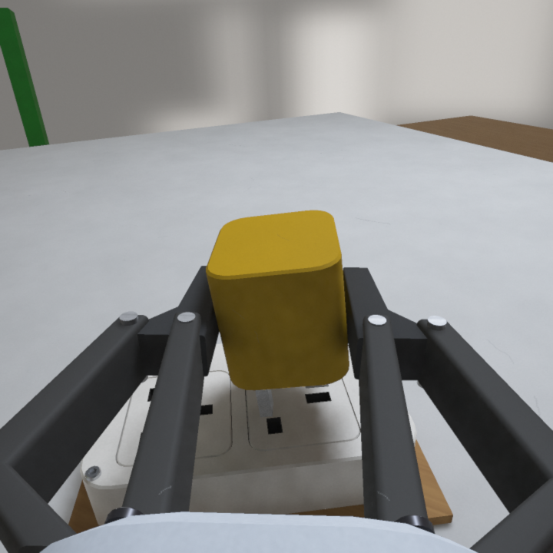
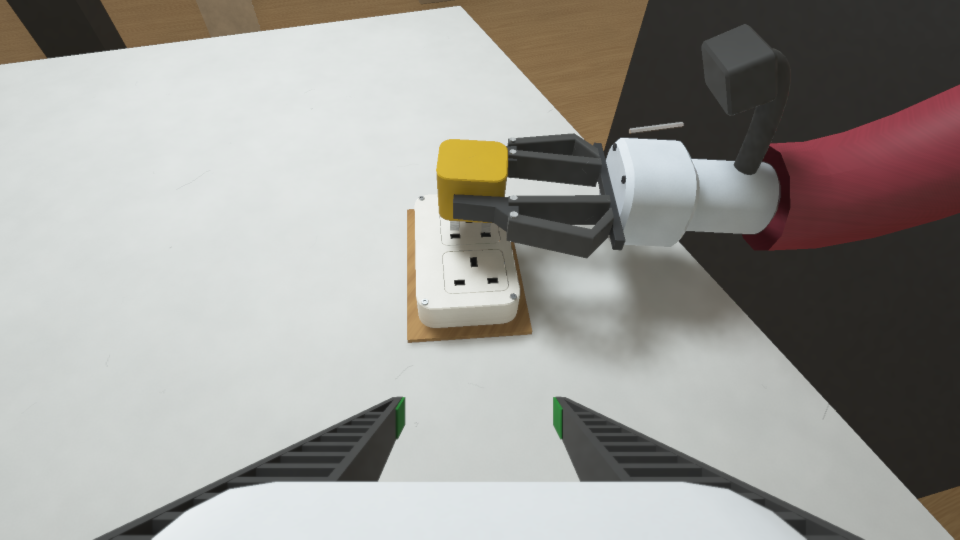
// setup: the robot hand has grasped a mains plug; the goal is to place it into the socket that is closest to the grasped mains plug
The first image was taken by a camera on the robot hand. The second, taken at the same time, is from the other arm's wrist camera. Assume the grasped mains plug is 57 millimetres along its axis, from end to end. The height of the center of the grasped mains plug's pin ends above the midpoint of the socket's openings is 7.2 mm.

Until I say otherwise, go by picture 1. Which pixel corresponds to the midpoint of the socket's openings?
(297, 399)
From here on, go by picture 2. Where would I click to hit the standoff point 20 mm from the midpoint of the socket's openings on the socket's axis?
(469, 205)
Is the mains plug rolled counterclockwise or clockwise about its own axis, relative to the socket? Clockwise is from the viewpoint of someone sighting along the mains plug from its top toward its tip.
Clockwise
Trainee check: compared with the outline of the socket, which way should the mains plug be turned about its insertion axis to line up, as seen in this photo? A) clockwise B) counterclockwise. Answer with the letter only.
B
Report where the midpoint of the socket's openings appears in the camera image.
(469, 226)
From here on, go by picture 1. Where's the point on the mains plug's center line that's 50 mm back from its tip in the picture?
(277, 258)
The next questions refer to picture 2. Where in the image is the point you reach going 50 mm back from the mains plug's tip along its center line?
(472, 167)
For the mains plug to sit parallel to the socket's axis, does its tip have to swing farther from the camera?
No
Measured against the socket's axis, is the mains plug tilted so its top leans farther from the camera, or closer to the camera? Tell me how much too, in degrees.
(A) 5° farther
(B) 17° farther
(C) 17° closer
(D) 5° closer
D
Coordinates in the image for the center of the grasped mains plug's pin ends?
(470, 219)
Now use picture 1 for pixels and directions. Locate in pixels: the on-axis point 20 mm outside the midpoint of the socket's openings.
(296, 355)
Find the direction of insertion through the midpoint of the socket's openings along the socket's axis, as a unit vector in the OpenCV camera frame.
[0.04, 0.88, 0.46]
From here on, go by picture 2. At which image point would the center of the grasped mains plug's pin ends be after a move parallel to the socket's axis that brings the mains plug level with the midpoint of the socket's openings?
(470, 226)
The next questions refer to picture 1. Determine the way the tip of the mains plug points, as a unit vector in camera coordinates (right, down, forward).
[0.13, 0.88, 0.46]
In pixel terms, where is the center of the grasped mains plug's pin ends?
(295, 386)
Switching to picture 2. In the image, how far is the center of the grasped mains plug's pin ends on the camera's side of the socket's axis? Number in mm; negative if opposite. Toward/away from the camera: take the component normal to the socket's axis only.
+0.6
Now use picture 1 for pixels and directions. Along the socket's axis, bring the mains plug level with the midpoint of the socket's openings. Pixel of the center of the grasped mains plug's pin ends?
(296, 401)
